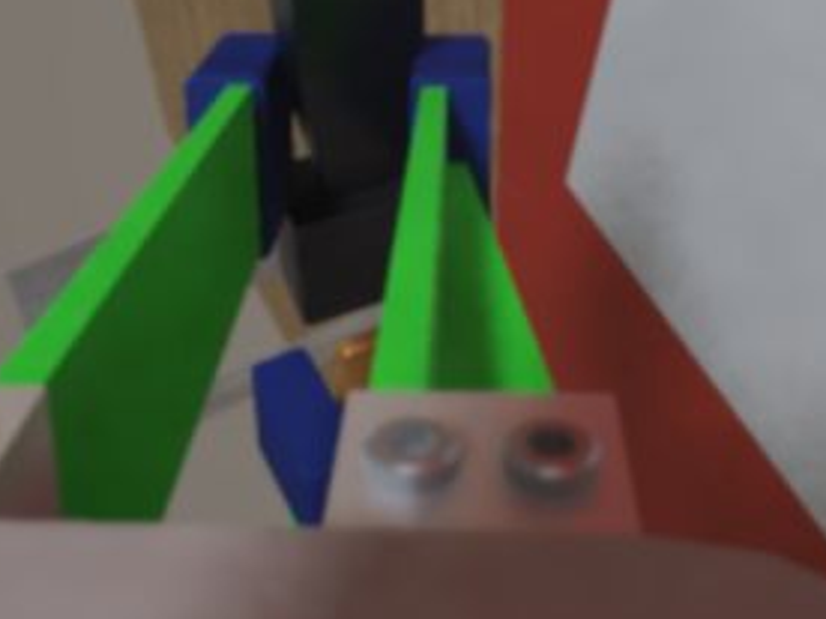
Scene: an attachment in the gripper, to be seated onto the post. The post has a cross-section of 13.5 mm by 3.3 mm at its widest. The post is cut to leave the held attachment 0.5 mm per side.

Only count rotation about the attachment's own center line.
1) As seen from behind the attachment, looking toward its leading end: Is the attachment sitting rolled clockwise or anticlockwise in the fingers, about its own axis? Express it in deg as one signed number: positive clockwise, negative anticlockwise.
-25
